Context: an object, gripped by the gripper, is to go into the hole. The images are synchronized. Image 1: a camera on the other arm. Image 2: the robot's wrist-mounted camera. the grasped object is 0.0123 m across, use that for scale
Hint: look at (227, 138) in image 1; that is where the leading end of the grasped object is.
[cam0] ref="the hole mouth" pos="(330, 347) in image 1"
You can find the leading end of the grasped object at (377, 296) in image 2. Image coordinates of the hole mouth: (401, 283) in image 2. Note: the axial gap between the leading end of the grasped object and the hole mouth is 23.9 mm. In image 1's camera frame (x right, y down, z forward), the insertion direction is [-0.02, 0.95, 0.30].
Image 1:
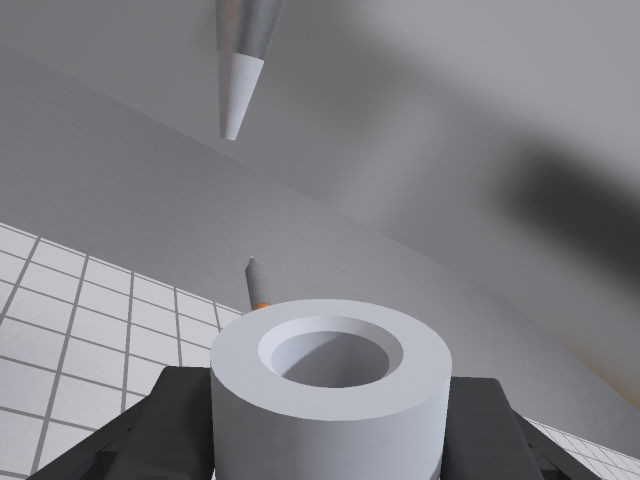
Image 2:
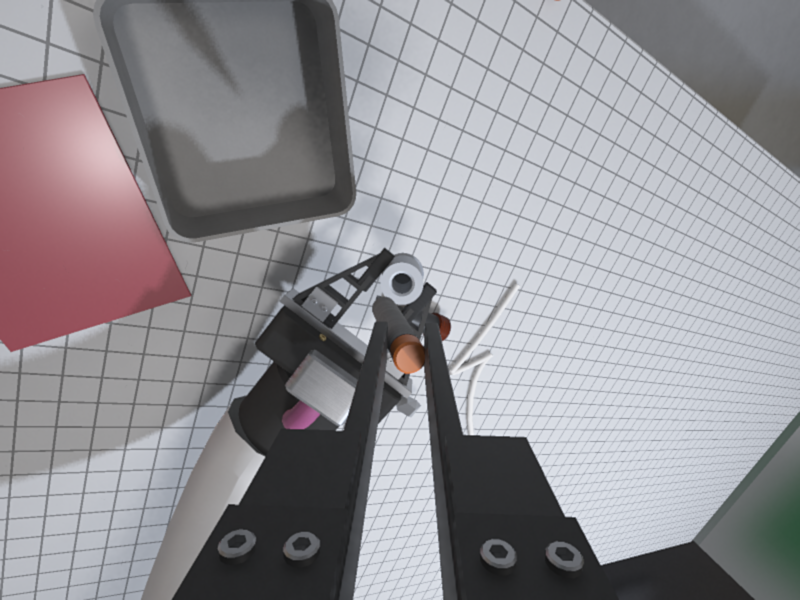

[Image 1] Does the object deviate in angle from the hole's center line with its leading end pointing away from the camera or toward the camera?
Toward
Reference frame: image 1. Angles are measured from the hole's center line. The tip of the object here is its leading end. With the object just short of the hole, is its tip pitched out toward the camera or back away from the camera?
Out toward the camera
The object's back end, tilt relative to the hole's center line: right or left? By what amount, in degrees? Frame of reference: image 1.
Right, 10 degrees
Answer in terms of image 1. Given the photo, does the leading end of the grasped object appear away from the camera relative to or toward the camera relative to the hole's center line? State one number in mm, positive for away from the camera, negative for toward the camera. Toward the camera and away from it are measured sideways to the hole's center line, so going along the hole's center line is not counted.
-9
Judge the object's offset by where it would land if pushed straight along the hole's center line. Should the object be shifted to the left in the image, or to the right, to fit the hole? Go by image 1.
It should be shifted to the right.
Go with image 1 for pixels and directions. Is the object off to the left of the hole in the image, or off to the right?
It's off to the left.
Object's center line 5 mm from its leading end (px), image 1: (237, 74)
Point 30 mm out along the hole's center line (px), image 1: (339, 61)
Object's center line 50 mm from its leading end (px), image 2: (391, 322)
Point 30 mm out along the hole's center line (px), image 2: (400, 294)
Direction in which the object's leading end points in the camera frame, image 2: [-0.18, -0.25, 0.95]
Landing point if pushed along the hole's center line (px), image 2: (380, 287)
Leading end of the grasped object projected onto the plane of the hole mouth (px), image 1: (235, 397)
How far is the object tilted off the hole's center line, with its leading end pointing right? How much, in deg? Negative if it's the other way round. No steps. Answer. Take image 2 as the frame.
-12
